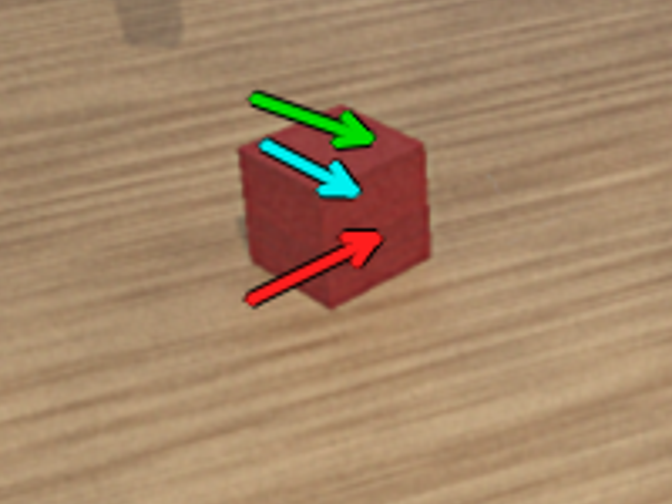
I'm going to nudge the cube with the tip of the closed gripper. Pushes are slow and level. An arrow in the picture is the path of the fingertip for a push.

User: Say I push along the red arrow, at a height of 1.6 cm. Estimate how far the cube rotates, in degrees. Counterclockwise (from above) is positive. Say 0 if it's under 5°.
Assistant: 47
